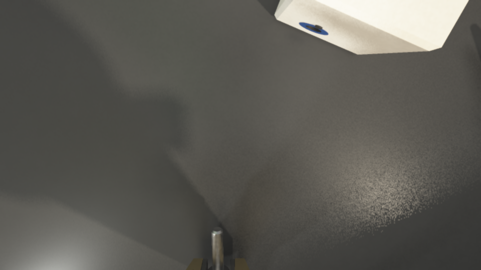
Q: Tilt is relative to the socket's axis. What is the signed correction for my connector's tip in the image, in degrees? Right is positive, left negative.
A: 21°
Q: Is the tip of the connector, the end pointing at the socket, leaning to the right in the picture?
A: No
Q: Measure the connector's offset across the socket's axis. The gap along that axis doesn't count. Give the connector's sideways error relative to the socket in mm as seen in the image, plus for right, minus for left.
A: -2.5 mm
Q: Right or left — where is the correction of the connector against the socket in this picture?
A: Right
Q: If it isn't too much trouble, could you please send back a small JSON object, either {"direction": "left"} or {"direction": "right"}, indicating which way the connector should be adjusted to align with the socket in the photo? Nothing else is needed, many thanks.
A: {"direction": "right"}
